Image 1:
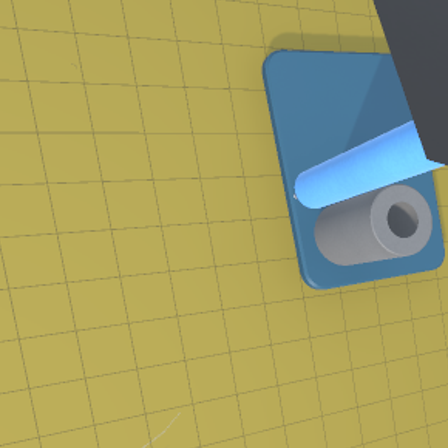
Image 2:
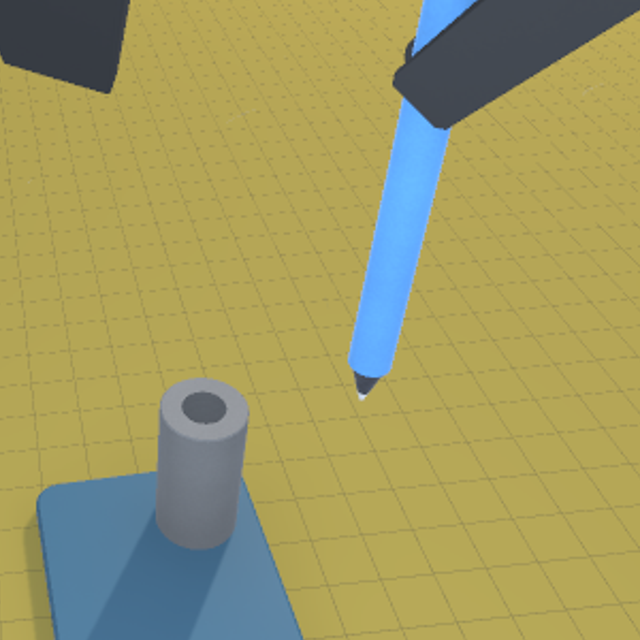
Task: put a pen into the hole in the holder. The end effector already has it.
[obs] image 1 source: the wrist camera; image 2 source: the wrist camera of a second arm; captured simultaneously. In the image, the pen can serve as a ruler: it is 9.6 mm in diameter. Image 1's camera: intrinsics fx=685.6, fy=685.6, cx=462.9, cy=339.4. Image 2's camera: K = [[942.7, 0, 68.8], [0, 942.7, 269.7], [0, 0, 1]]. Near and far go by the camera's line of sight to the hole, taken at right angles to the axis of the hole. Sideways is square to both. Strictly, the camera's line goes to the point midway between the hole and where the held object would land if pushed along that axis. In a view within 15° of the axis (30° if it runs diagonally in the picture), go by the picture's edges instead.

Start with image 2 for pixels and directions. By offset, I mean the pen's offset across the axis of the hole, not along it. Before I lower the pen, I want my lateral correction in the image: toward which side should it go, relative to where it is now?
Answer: The left.
